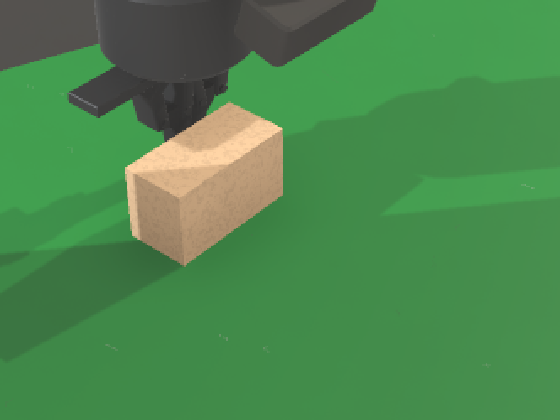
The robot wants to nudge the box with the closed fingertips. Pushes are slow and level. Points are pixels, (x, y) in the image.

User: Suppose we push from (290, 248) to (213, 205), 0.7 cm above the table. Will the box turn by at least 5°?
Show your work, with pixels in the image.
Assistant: In the image, it goes mostly left.
The center of mass is at (207, 181). Projected to the push's height, it's at (208, 202).
The push's line passes through the center of mass.
Pushing left, through the center of mass, slides it with almost no turn.
Answer: No.
